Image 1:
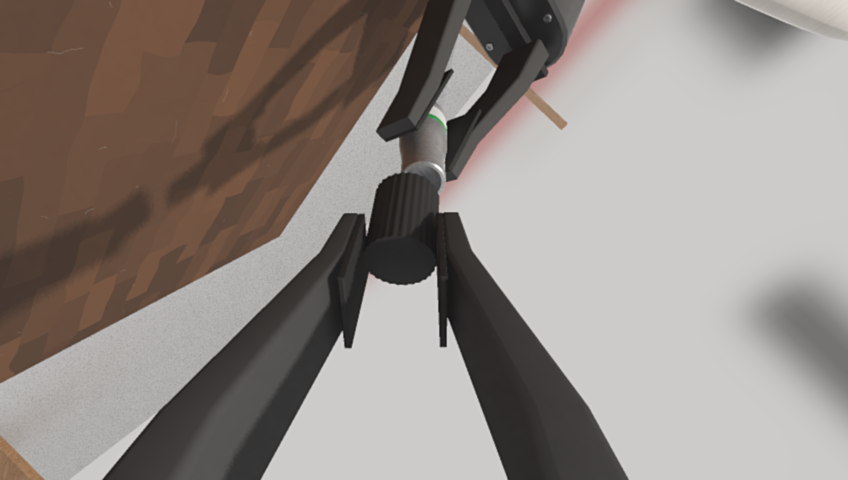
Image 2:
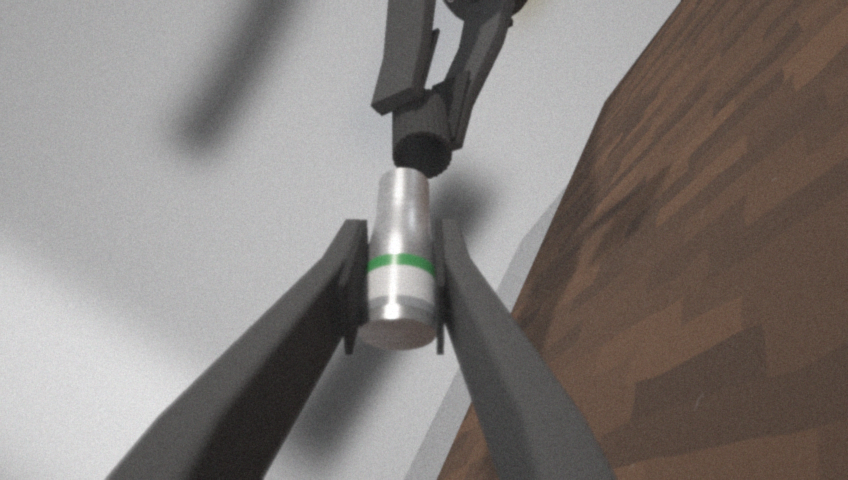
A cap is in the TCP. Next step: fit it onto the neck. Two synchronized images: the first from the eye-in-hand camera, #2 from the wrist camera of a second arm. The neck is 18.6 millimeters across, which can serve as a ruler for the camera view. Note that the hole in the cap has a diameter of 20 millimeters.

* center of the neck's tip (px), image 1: (422, 182)
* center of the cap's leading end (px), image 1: (407, 198)
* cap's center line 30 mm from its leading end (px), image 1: (400, 257)
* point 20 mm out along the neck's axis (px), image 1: (422, 210)
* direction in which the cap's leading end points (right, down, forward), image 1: [0.04, -0.71, 0.70]
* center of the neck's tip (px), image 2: (404, 185)
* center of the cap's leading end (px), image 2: (422, 156)
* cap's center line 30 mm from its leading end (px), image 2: (419, 114)
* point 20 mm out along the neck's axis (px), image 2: (405, 147)
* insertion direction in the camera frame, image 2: [0.00, 0.81, -0.59]
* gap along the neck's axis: 17 mm
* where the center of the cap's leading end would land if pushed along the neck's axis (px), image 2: (421, 189)
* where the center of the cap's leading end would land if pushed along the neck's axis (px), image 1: (408, 173)
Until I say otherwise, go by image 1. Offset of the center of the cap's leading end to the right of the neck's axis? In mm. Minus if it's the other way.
-6
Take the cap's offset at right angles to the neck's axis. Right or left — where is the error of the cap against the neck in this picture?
Left
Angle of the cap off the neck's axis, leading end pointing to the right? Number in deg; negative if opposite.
3
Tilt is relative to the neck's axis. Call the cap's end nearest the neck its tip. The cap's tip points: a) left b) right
b
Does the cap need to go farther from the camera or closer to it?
Farther from the camera, by 4 mm.
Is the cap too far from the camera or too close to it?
Too close to the camera, by 4 mm.
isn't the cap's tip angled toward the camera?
yes
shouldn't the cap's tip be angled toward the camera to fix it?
no
